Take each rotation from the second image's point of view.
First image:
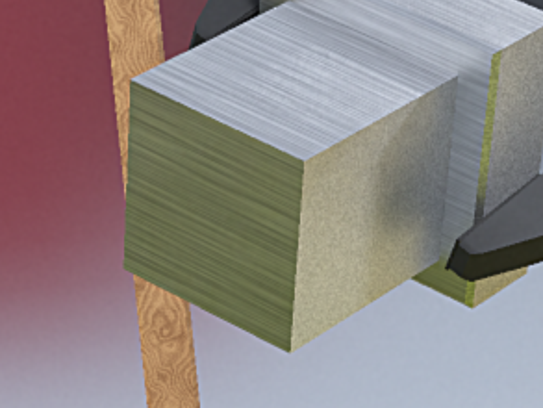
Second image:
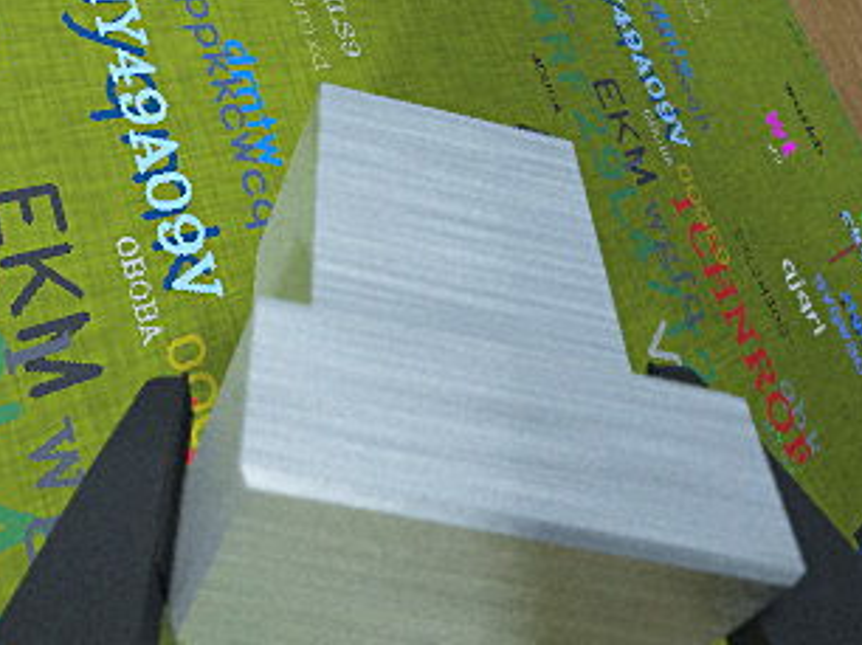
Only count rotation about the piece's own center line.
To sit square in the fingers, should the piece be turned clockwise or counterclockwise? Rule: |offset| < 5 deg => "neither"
counterclockwise
